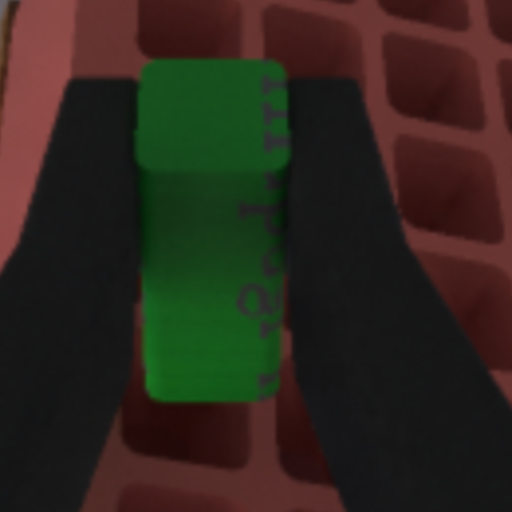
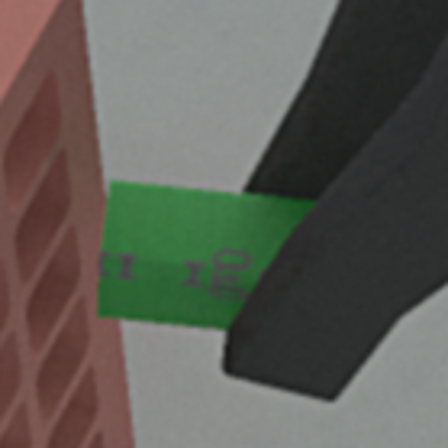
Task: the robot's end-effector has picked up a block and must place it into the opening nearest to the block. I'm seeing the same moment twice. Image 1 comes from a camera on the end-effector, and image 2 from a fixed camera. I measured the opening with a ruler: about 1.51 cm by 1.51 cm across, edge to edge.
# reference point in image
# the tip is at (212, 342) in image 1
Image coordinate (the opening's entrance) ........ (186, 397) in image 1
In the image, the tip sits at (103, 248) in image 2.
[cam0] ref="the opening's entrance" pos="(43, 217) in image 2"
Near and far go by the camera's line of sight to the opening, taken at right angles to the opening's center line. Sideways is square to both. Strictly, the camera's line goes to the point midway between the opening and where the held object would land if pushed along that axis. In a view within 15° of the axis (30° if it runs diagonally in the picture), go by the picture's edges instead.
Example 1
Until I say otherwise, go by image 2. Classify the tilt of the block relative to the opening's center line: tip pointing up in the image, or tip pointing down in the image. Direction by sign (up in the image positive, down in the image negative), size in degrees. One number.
-15
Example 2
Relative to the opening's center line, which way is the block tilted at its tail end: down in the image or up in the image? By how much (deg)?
Up, 15°
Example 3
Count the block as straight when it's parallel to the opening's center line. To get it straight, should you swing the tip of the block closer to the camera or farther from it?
farther
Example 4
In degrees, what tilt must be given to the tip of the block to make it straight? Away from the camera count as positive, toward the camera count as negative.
+13°
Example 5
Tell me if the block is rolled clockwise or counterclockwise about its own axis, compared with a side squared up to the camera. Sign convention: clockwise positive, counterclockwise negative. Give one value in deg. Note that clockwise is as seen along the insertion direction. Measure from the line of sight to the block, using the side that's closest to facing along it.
32
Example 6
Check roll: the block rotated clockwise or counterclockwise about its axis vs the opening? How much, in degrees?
Clockwise, 1°
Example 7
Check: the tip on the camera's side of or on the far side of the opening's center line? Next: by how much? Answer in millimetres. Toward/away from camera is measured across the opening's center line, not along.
Far side, 2 mm
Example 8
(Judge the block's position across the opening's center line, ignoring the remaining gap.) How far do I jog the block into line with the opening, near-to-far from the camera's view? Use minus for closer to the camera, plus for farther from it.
-2 mm
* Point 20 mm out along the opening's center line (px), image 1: (248, 303)
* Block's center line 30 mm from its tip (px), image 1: (212, 156)
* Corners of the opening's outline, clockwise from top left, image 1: (124, 323), (249, 347), (251, 473), (118, 451)
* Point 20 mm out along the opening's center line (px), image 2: (181, 270)
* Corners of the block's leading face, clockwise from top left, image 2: (110, 172), (109, 231), (96, 323), (97, 266)
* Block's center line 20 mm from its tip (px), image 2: (255, 265)
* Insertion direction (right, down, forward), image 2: [-0.91, -0.35, 0.23]
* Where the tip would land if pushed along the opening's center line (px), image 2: (44, 225)
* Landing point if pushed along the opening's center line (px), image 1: (187, 381)
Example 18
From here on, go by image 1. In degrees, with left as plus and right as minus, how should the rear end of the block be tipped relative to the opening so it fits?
-19°
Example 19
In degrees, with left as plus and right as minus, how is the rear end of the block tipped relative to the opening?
+19°
